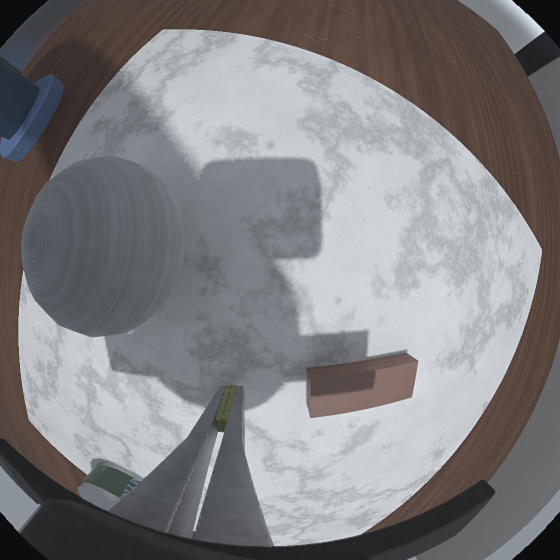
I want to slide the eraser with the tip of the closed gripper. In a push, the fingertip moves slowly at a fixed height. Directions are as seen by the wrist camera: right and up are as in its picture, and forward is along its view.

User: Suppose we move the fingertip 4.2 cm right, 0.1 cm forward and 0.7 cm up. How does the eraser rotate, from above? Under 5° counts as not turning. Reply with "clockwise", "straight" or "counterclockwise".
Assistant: clockwise

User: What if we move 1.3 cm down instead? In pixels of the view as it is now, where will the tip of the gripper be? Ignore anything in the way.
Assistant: (234, 413)
